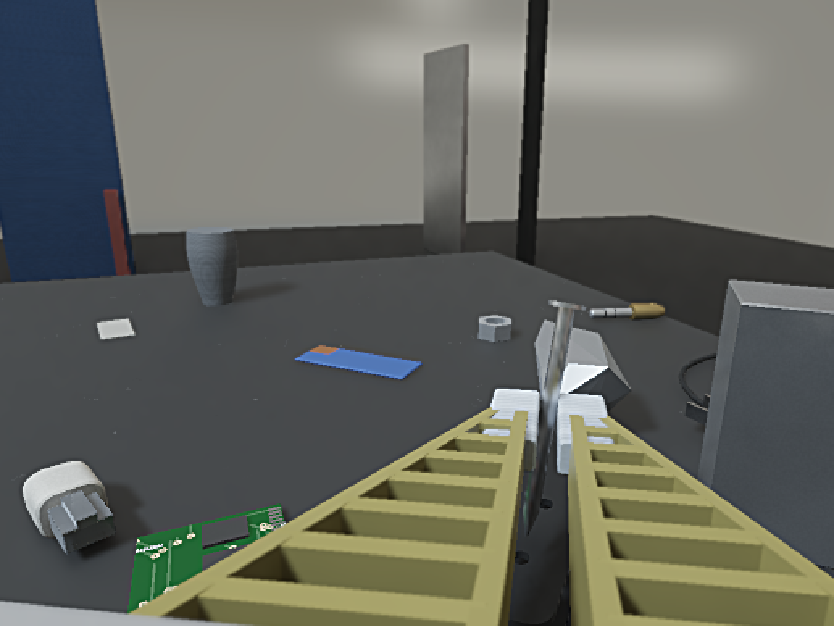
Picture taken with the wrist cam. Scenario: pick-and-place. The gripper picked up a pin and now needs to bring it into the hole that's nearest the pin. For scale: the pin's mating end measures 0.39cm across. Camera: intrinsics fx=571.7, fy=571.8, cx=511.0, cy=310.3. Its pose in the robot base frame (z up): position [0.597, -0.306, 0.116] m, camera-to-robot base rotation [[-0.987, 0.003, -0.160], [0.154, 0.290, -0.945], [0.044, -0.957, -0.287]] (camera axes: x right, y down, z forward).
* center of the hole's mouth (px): [520, 557]
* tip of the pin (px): [526, 535]
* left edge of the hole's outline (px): [510, 556]
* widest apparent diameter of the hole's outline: 19 px
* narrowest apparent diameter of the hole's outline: 13 px
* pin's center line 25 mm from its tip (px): [545, 429]
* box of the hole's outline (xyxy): [510, 551, 529, 564]
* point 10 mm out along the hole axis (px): [522, 521]
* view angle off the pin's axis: 68°
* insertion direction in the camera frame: [-0.04, 0.96, 0.29]
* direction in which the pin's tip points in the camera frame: [-0.17, 0.98, 0.03]
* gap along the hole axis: 0.77 cm
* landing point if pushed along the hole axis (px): [524, 563]
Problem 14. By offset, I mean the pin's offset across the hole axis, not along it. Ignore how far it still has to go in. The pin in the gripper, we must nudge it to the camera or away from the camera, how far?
Away from the camera, 1.9 mm.
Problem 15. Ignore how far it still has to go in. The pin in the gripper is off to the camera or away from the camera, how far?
To the camera, 1.9 mm.
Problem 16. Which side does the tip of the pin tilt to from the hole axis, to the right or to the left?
left
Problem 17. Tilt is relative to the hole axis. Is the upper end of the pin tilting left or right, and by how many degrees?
Right, 7 degrees
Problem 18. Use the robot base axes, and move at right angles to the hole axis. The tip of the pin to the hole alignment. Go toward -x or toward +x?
+x
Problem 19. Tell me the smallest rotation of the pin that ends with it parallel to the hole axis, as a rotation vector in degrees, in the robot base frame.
[-14, 10, 0]
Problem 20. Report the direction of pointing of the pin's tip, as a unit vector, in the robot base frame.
[0.17, 0.23, -0.96]
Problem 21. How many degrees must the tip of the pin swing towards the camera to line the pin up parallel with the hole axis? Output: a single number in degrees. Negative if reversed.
-15
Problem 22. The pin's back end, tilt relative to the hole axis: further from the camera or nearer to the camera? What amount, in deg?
15° further
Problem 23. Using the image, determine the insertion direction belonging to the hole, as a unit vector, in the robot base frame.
[0.00, 0.00, -1.00]
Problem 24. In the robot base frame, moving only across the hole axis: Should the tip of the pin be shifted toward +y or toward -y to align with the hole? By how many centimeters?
0.21 cm -y
